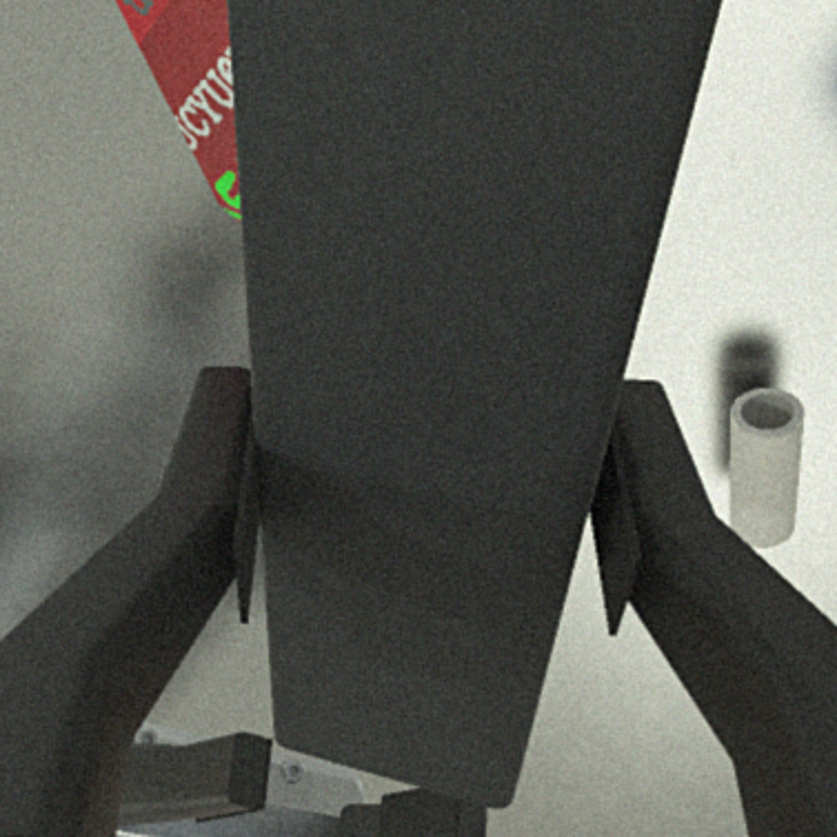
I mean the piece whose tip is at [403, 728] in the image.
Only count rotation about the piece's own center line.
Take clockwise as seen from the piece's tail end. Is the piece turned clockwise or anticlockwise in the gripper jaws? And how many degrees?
clockwise, 16°
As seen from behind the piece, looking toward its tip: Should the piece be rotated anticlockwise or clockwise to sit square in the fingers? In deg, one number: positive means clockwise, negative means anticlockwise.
-16
